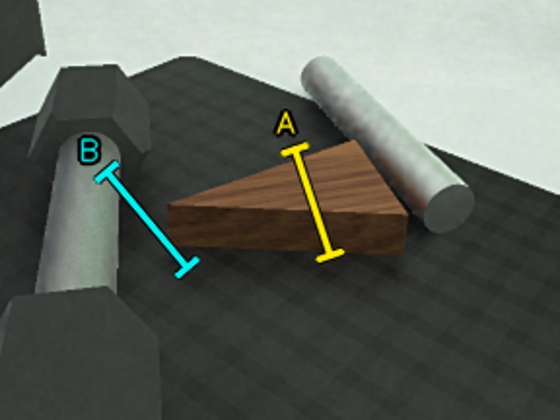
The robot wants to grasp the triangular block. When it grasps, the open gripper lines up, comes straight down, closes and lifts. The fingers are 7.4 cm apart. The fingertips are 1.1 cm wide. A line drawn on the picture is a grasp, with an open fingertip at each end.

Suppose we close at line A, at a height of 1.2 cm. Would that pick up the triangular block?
Yes
